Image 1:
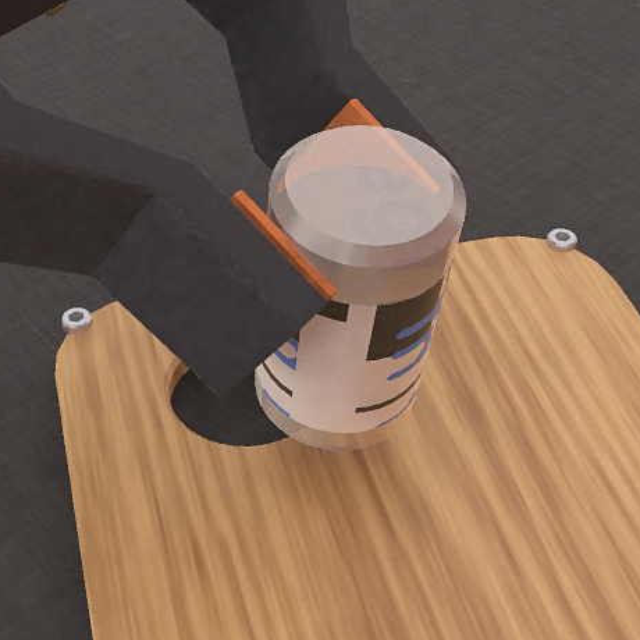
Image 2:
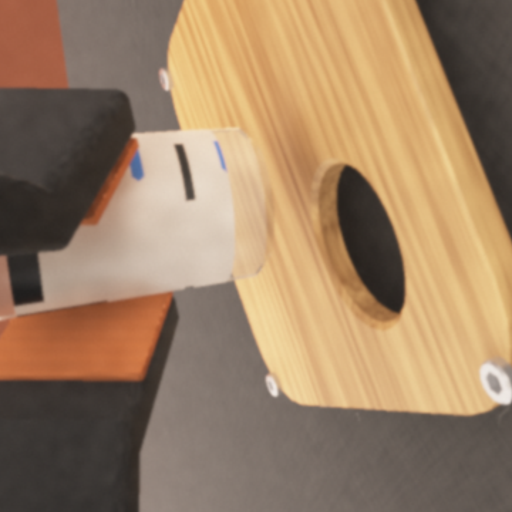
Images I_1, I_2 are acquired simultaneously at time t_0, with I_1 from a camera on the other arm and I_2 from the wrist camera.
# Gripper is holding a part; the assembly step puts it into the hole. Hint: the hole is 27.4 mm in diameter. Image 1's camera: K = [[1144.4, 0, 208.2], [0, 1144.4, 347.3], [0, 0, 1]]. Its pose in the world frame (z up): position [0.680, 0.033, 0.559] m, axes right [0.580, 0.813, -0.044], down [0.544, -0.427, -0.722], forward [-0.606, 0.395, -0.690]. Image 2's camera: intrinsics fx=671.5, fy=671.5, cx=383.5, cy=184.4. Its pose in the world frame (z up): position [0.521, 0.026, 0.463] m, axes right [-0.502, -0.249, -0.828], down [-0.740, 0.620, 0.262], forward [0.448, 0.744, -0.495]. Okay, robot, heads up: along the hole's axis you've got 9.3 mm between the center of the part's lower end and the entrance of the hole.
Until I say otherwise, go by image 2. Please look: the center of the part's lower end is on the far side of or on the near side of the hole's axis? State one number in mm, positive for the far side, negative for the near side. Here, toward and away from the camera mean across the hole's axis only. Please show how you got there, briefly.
Image 2: leading end at [254, 201], hole at [353, 245]
Image 1: leading end at [333, 389], hole at [245, 384]
Let g be the gap along the axis, d the offset away from image 2's camera, and s the offset downward in image 2
s ≈ -12.3 mm
In image 2 it looks 13.7 mm out along the axis: 0.9 g + 0.43 d + 0.03 s = 13.7
In image 1 it looks 14.3 mm across the axis (right is positive): 1.0 d - 0.1 s = 14.3
Solving: g = 9.4 mm, d = 13.1 mm
=> 13.1
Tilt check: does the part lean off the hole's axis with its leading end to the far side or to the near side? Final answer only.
Near side
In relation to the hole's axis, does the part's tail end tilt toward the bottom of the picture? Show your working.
Leading end at [254, 201]
20 mm back along its center line: [133, 215]
If it were straight, that would be at [138, 235]
The difference has a component of 21.2 px toward the top of the picture
At about 6.23 px/mm, that's 21.2 / 6.23 = 3.4 mm
Its tail end leans asin(3.4 / 20) = 10° that way, so its leading end points toward the bottom of the picture
=> No
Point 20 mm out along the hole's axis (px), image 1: [243, 298]
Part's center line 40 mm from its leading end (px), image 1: [362, 220]
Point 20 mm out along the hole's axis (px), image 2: [239, 286]
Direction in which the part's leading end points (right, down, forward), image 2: [0.89, -0.10, 0.45]
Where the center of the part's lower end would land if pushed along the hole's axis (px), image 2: [301, 187]
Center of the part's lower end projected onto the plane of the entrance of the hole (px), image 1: [331, 427]
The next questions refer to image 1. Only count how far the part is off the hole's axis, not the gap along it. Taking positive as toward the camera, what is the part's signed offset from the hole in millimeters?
+10.2 mm
